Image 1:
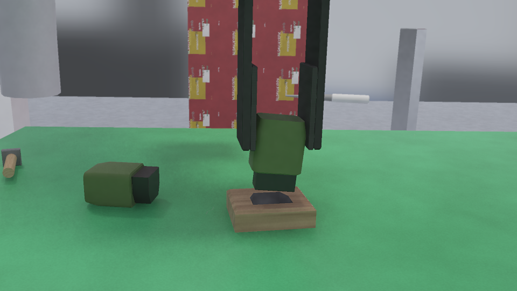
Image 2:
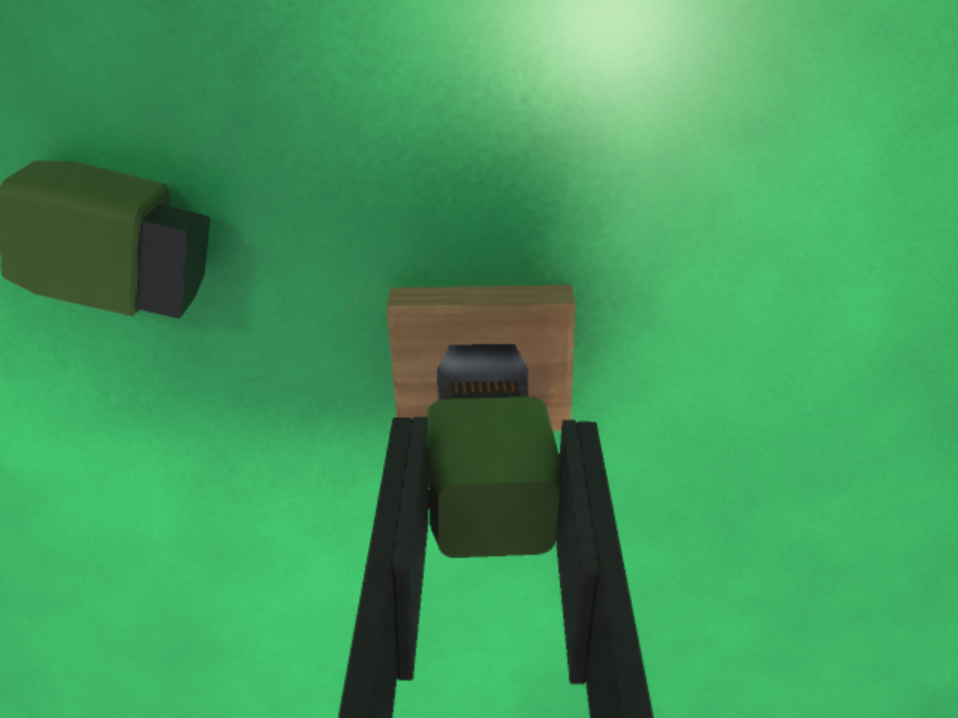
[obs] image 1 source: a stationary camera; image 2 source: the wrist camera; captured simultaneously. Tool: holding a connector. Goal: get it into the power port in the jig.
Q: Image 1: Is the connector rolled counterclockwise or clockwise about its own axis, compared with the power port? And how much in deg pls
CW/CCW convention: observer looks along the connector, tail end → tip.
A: 2.3° clockwise
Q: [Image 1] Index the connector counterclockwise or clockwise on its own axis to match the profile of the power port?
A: counterclockwise
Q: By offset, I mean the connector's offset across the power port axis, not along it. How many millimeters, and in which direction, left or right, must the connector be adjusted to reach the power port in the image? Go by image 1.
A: 0.8 mm, left
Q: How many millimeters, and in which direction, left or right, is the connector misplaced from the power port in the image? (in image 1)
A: 0.8 mm, right
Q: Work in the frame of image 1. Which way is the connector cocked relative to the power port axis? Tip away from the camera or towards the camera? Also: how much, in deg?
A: 1.2° towards
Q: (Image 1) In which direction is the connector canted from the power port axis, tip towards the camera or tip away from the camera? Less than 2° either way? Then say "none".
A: none
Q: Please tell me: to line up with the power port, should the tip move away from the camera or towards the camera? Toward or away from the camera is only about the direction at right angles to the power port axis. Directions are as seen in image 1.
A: away
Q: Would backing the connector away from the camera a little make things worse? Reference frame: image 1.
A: No
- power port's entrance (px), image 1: [269, 197]
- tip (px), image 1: [271, 185]
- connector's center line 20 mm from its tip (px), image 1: [277, 142]
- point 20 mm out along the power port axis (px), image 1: [271, 156]
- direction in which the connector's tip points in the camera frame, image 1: [-0.11, 0.97, 0.23]
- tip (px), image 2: [482, 411]
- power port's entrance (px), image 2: [482, 376]
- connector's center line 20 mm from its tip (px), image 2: [491, 476]
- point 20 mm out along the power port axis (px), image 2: [481, 435]
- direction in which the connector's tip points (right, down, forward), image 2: [-0.08, -0.50, 0.86]
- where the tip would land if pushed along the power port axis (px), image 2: [483, 391]
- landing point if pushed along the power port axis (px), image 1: [271, 200]
